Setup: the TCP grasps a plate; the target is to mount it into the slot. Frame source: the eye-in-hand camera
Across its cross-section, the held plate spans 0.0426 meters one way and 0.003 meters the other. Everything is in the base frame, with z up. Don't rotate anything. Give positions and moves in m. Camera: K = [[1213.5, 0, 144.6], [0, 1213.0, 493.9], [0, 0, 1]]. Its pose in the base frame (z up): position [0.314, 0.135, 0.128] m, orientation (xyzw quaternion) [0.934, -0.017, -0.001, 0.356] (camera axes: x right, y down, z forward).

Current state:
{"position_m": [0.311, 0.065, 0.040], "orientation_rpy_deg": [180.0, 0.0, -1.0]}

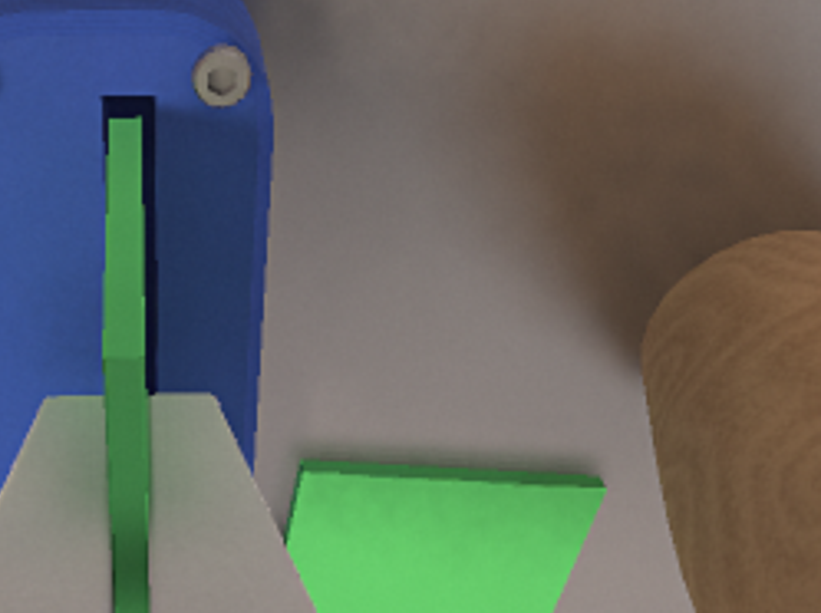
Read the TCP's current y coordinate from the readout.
0.065
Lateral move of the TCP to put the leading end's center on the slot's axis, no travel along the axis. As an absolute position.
[0.311, 0.065, 0.040]
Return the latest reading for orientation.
[180.0, 0.0, -1.0]
